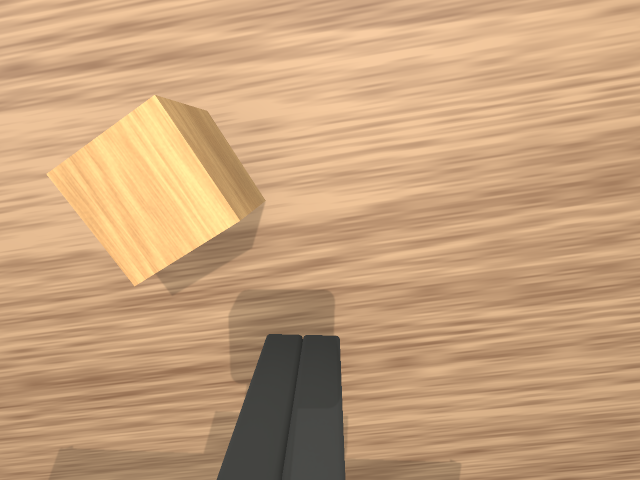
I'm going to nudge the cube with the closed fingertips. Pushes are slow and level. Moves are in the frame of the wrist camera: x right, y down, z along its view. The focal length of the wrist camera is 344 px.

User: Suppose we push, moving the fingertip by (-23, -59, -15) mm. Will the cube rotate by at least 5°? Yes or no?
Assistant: Yes

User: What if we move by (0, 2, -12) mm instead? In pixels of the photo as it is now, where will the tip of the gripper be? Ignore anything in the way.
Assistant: (301, 363)
